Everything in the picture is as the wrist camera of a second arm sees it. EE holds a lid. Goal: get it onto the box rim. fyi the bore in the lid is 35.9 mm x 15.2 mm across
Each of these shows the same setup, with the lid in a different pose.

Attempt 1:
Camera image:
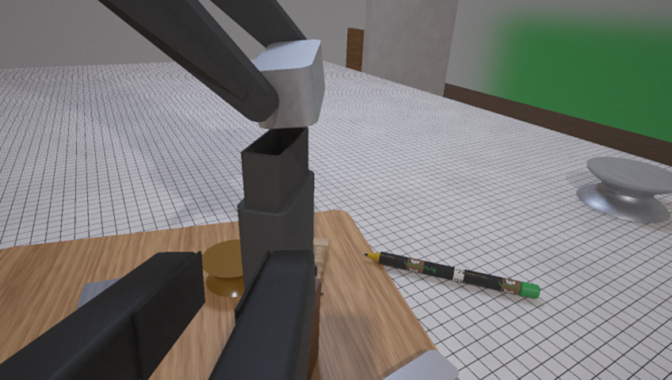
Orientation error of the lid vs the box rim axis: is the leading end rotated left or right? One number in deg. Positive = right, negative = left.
+7
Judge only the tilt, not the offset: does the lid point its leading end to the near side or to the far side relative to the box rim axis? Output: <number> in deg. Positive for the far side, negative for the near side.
+4
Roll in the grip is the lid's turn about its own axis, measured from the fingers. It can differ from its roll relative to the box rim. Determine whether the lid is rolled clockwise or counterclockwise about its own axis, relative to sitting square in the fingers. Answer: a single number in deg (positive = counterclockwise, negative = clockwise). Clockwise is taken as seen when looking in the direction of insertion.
+10
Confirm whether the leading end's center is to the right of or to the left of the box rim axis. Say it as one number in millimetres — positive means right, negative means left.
+6.0
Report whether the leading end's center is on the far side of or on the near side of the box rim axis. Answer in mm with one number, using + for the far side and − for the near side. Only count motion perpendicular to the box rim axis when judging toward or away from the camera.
-1.9
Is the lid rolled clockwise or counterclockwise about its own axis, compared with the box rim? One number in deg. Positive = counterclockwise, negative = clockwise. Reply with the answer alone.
+10
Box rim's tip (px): (277, 138)

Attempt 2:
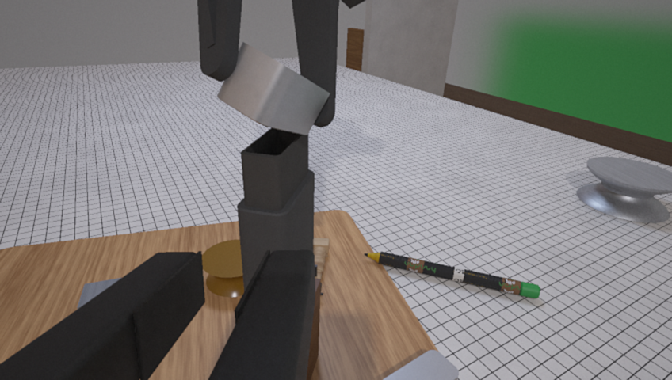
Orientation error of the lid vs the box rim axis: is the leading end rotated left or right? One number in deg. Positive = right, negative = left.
-29
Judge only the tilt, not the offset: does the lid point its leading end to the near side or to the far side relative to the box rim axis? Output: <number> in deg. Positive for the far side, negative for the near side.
-9
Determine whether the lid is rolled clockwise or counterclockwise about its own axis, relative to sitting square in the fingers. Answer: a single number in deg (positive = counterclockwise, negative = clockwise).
+25
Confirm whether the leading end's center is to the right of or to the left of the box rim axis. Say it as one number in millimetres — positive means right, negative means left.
-3.2
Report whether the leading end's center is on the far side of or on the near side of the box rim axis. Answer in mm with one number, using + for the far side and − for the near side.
-6.5
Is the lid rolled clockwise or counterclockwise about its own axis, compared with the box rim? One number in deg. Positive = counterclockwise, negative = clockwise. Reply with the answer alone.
-9
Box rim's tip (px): (277, 138)
